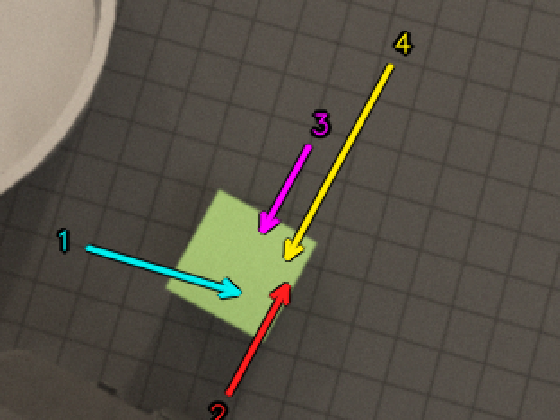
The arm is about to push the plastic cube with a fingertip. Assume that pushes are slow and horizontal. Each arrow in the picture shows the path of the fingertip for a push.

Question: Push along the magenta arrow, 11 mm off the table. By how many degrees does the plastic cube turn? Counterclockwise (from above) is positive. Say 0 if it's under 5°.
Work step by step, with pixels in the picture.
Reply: The push goes from (308, 147) to (263, 230).
In the picture, it goes mostly down.
The center of mass is at (243, 265).
The push's line passes through the center of mass.
Pushing down, through the center of mass, slides it with almost no turn.
Answer: 0
